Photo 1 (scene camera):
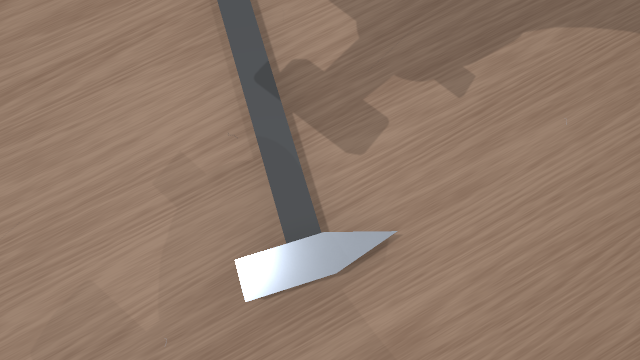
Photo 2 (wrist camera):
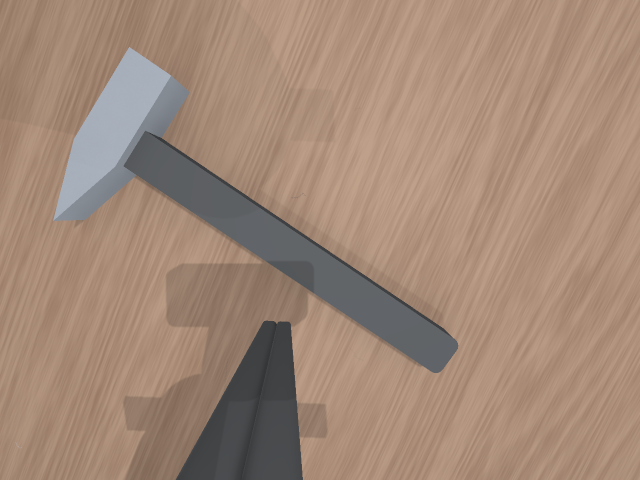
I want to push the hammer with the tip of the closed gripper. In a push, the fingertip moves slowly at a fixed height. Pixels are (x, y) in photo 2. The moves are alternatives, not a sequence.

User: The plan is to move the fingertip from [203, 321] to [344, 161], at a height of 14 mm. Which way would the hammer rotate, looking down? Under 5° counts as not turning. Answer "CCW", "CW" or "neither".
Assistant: CCW

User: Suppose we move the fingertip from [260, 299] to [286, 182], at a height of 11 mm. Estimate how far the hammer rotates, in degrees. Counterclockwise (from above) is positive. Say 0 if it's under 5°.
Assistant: 30

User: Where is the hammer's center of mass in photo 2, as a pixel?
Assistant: [146, 148]

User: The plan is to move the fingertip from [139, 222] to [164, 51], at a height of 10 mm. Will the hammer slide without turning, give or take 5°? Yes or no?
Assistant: No

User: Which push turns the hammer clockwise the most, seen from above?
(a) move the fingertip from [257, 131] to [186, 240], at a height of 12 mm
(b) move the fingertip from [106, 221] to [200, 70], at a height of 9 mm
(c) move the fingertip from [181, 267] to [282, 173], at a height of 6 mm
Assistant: (a)

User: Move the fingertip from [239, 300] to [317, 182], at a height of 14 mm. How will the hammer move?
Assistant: It slides, and turns counterclockwise by about 30° (seen from above).
